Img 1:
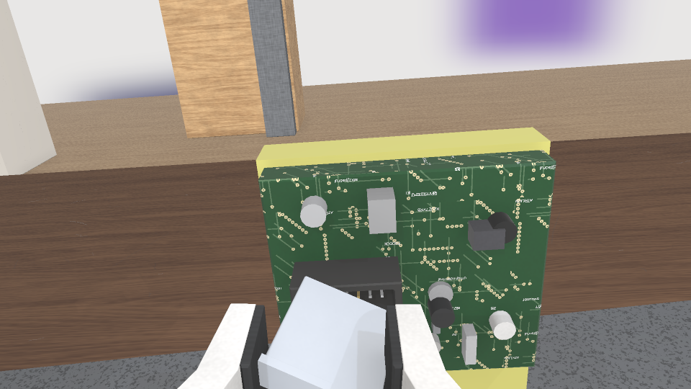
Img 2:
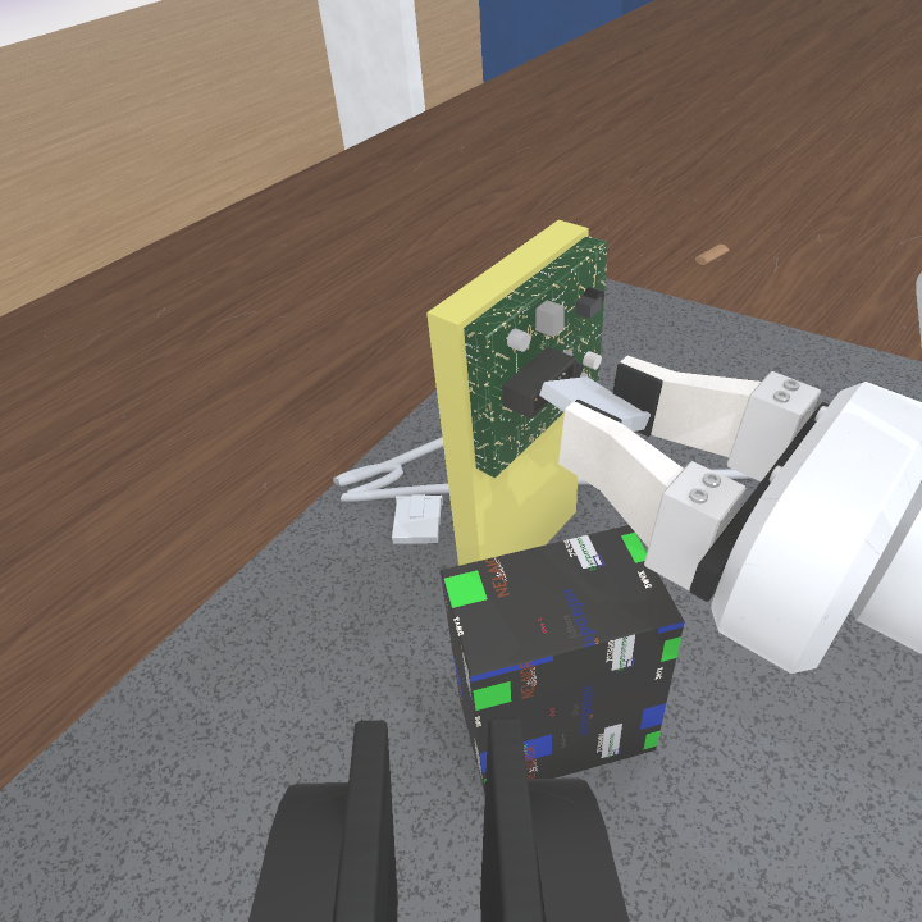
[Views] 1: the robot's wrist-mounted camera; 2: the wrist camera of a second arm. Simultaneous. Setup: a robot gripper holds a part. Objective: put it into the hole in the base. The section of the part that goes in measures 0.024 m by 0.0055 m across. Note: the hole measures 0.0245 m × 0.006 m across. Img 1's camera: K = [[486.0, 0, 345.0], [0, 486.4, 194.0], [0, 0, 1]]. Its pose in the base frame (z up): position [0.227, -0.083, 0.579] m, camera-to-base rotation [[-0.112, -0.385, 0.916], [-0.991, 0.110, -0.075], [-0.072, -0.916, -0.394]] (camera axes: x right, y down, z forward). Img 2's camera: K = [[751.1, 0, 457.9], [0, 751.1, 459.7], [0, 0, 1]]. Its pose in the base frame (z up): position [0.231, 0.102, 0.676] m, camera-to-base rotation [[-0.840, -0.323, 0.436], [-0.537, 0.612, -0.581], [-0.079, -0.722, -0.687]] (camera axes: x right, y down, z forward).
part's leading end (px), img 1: [347, 302]
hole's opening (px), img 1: [346, 301]
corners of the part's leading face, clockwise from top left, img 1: [305, 274], [397, 314], [389, 329], [299, 291]
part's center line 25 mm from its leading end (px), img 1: [321, 380]
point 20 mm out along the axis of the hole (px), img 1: [346, 357]
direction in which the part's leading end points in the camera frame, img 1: [0.21, -0.42, 0.88]
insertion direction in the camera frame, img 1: [0.01, -0.40, 0.92]
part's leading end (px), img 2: [563, 385]
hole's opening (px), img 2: [554, 387]
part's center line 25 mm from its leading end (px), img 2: [615, 419]
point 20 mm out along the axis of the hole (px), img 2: [602, 407]
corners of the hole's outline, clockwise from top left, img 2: [534, 399], [573, 364], [573, 377], [534, 412]
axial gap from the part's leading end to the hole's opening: 3.6 mm
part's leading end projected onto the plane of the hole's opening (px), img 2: [555, 382]
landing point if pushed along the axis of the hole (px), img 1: [347, 293]

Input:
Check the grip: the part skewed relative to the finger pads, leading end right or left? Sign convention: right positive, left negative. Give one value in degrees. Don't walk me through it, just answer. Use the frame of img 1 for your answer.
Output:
11.8

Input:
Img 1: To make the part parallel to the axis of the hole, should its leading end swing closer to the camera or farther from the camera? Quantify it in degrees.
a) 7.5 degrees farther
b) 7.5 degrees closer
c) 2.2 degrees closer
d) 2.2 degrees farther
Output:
d

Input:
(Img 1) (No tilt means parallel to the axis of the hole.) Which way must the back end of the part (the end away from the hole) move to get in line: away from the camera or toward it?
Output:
Toward it

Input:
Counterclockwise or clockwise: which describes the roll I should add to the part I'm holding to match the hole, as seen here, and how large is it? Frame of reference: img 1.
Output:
Counterclockwise, 23.7°.

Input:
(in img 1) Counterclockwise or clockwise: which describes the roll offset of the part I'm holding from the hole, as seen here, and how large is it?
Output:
Clockwise, 23.7°.

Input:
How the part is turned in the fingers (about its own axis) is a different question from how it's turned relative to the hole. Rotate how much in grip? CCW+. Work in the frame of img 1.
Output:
+19.4°

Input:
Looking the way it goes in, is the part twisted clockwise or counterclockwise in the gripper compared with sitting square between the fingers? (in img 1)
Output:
It's twisted clockwise in the gripper.

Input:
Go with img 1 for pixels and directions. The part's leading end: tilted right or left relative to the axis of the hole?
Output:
right

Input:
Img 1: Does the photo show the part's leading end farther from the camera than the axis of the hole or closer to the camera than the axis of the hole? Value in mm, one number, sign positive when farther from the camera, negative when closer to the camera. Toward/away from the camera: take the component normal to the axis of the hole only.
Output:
-2.4
